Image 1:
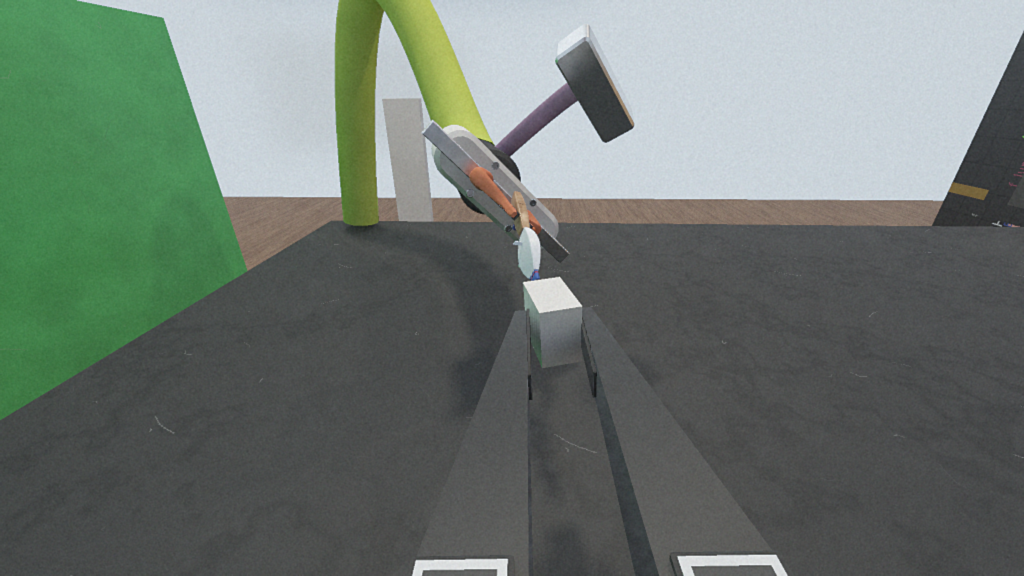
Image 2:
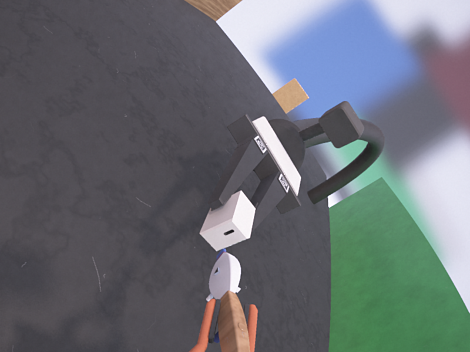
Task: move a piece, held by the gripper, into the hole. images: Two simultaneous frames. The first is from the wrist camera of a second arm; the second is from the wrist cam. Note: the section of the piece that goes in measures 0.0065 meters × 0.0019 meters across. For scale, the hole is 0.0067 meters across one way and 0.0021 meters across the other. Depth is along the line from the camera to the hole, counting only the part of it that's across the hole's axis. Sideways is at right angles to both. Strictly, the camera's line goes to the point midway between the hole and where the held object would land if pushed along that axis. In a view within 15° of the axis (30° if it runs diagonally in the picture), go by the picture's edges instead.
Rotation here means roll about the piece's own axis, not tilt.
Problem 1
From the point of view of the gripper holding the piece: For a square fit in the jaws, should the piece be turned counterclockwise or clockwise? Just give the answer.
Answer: counterclockwise
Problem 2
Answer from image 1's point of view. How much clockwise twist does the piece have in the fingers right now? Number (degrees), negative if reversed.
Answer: -29.2
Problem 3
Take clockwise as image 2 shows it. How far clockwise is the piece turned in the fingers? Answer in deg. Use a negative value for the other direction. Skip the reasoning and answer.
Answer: 29.2
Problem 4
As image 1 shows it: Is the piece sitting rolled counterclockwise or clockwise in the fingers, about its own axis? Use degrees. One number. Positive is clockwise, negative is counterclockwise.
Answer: -29.2
